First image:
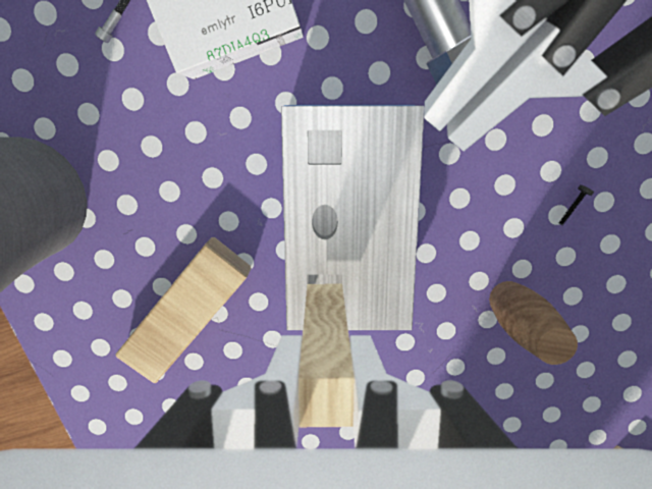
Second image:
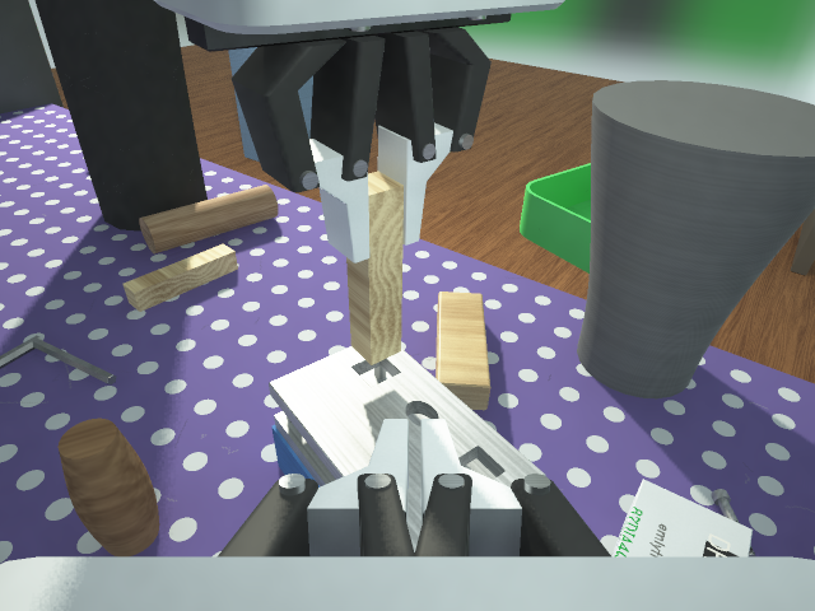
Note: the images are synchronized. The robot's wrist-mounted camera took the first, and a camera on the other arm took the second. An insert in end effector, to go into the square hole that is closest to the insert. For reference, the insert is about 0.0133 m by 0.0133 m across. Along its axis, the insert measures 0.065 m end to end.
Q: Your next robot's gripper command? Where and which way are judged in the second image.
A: It's lined up and straight, so slide it straight in.
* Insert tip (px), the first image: [324, 300]
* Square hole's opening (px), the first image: [324, 290]
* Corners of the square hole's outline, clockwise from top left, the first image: [307, 274], [342, 274], [341, 306], [308, 306]
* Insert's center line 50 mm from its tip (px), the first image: [325, 369]
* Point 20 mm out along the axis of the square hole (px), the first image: [324, 310]
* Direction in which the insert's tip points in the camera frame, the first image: [-0.01, -0.26, 0.97]
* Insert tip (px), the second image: [376, 348]
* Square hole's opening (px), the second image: [375, 369]
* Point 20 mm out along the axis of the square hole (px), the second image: [375, 328]
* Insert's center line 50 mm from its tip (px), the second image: [373, 228]
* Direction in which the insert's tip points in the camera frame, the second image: [-0.03, 0.81, 0.59]
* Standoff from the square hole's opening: 10.4 mm
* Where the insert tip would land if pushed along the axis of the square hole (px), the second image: [376, 369]
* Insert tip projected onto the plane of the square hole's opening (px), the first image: [324, 290]
